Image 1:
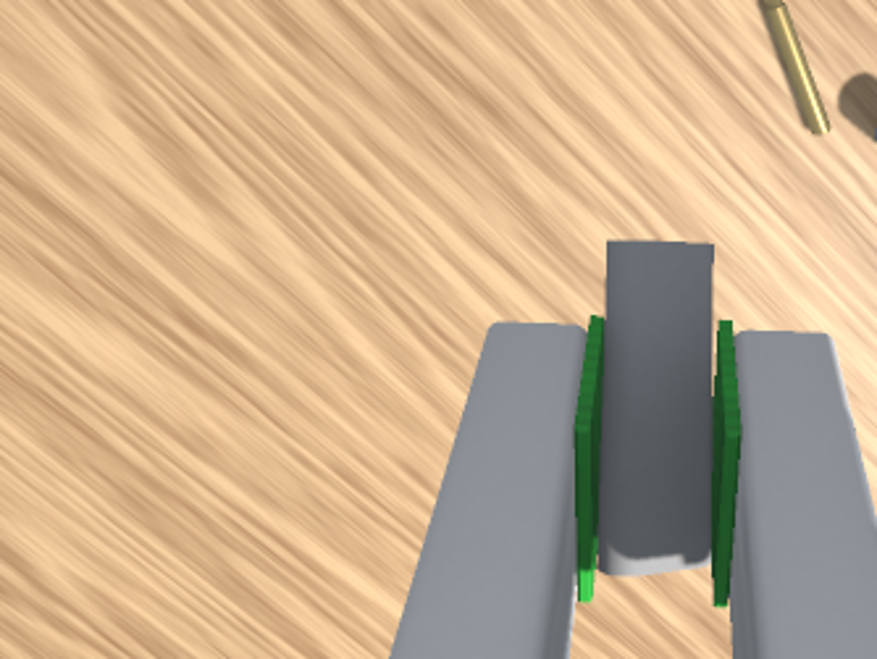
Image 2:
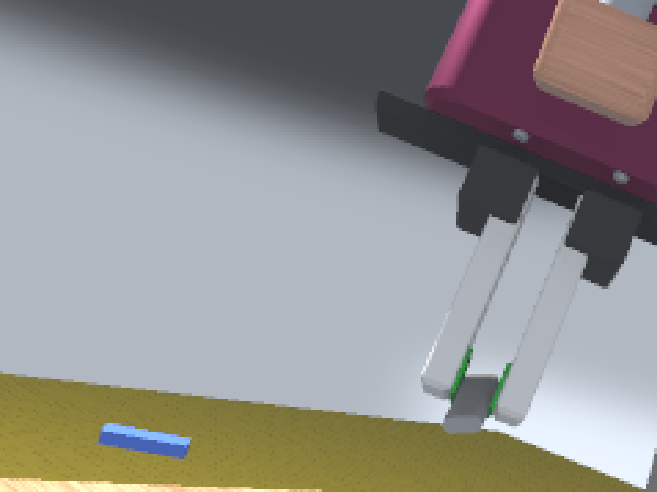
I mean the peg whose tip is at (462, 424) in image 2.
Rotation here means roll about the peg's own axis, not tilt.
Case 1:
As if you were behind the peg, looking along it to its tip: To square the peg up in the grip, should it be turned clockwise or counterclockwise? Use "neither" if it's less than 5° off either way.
counterclockwise
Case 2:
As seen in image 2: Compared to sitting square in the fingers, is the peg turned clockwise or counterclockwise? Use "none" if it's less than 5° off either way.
counterclockwise
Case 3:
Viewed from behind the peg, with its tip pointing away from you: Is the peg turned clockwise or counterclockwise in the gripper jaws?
clockwise
